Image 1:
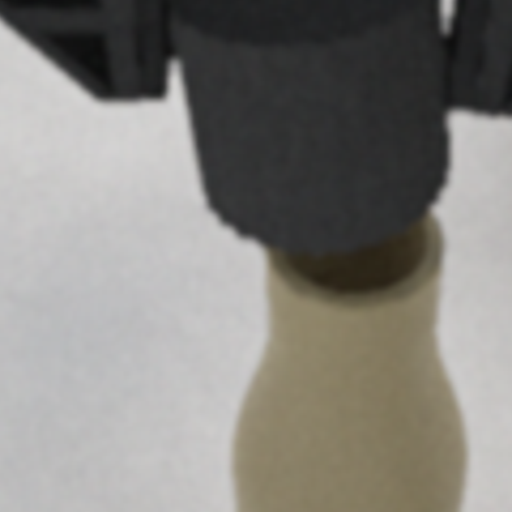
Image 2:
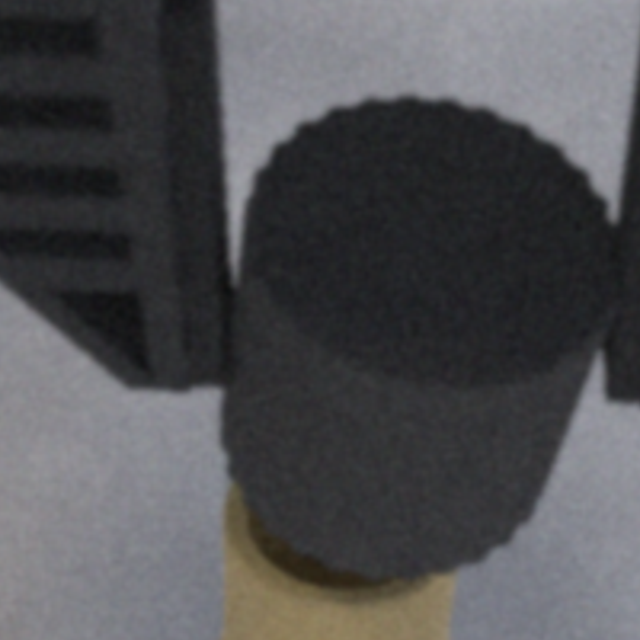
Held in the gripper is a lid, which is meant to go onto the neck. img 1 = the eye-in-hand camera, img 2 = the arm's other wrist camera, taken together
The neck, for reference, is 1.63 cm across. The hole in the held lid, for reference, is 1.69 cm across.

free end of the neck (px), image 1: (354, 237)
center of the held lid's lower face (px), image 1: (326, 171)
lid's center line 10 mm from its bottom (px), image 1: (314, 73)
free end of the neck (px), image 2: (343, 512)
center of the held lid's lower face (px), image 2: (386, 437)
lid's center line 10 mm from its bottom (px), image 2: (410, 340)
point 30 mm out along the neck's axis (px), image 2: (362, 163)
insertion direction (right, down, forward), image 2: [-0.06, 0.61, 0.79]
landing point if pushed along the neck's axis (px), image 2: (379, 516)
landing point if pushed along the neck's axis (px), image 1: (326, 235)

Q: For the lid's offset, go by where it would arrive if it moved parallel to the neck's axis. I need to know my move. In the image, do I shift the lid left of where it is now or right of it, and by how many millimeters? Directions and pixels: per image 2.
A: Left of it, 2 mm

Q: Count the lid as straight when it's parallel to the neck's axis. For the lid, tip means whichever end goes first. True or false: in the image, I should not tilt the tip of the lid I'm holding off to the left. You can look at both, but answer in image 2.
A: True

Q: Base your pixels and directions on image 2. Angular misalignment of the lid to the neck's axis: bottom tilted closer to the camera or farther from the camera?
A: farther
